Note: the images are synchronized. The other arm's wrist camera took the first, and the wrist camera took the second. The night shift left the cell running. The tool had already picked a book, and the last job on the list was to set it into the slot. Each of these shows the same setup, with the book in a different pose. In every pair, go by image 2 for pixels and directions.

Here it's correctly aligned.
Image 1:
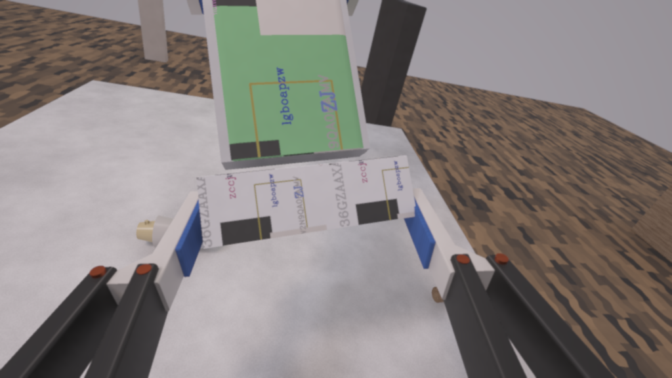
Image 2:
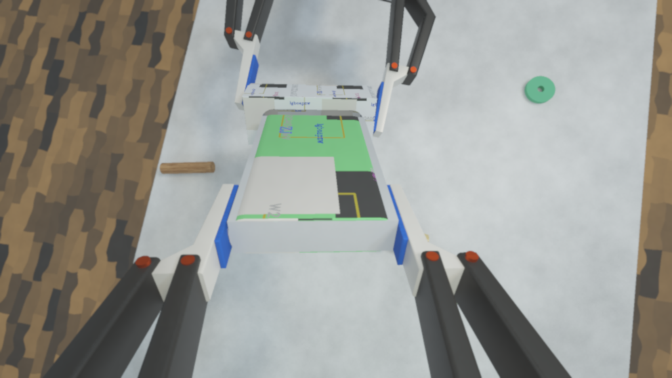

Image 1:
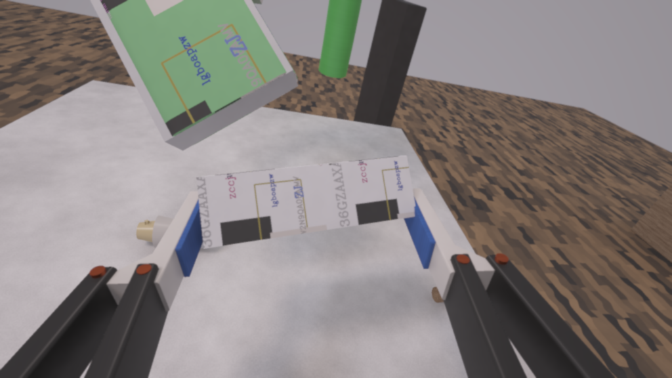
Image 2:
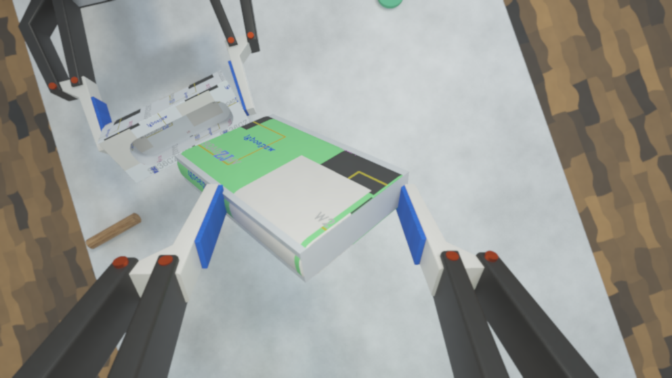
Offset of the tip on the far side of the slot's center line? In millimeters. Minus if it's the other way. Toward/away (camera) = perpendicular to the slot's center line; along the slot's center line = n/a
-1.9
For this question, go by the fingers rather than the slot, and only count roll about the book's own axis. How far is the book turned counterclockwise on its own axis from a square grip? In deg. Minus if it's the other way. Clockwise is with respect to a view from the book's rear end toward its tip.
+8
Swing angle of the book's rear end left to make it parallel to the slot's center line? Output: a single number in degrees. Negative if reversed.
+22
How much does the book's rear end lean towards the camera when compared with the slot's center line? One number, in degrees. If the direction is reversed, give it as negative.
+1

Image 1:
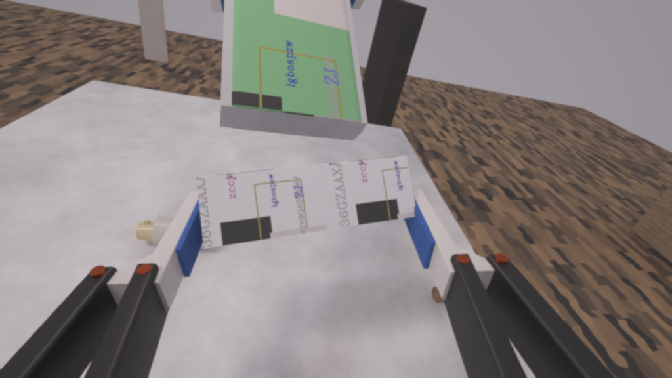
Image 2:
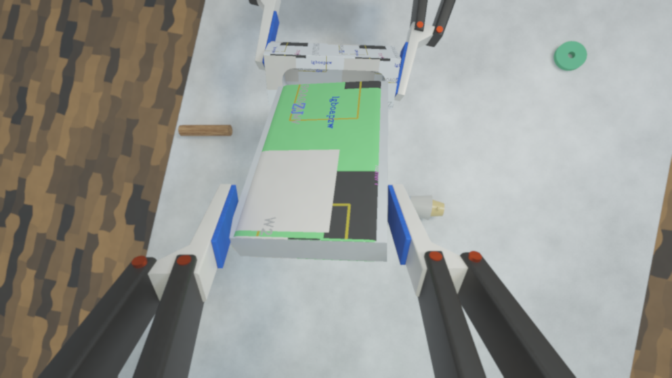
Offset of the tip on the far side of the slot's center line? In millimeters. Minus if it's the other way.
-2.5
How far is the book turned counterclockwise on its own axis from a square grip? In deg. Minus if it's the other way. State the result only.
+10
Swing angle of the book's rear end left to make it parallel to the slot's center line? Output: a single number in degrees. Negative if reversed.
-7
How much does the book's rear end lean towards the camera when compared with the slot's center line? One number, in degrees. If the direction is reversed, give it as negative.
-13
